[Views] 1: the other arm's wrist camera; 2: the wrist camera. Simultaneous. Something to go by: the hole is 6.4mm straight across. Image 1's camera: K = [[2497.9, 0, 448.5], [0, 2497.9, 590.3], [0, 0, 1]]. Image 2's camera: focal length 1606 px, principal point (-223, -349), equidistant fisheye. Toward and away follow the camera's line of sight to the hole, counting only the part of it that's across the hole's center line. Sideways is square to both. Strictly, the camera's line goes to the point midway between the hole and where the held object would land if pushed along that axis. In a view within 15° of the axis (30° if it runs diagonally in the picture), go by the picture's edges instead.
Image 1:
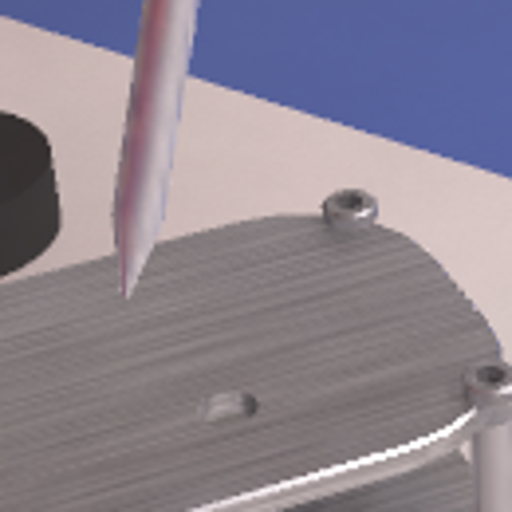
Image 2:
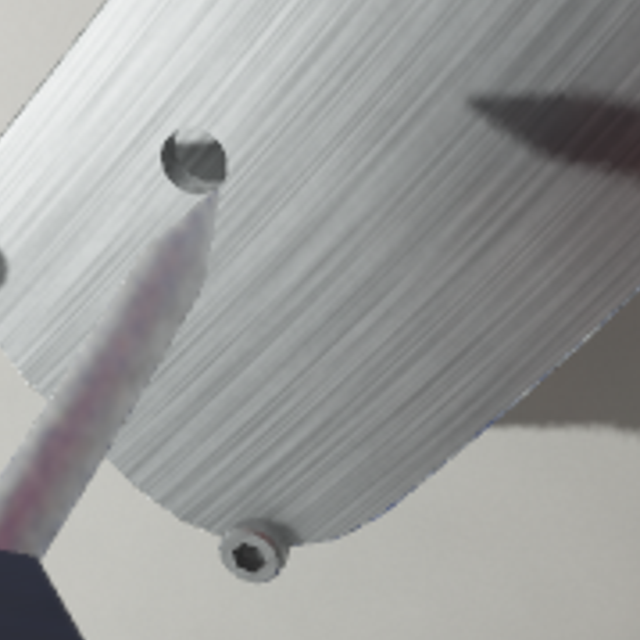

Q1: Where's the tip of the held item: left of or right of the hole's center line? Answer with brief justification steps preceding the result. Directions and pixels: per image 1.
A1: Tip at (125, 295), hole at (228, 408)
Gap along the axis ≈ 14.8 mm
Pushed straight in, it lands at (142, 410)
Its miss has a component of 86.0 px left
Scale that way ≈ 9.31 px/mm
Offset = 86.0 / 9.31 = 9.2 mm
Final answer: Left
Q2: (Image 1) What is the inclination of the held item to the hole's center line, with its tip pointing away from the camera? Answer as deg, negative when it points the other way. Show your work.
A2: If it were straight, the held item would be seen about 57° from end-on
It's seen about 76° from end-on
Its rear end leans 76 - 57 = 19° farther from the camera, so its tip points closer to the camera
Final answer: -19
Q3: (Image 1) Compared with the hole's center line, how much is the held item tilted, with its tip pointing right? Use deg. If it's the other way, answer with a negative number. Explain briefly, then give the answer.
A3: Tip at (125, 295)
20 mm back along its center line: (154, 105)
If it were straight, that would be at (101, 125)
The difference has a component of 55.6 px right
At about 10.03 px/mm, that's 55.6 / 10.03 = 5.5 mm
Its rear end leans asin(5.5 / 20) = 16° that way, so its tip points left
Final answer: -16
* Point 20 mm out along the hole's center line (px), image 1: (210, 249)
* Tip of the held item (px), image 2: (215, 193)
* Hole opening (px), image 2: (194, 161)
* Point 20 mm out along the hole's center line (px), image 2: (89, 254)
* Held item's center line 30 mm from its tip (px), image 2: (28, 505)
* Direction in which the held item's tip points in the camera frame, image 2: [0.56, -0.50, 0.66]
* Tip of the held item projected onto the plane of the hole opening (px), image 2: (282, 126)
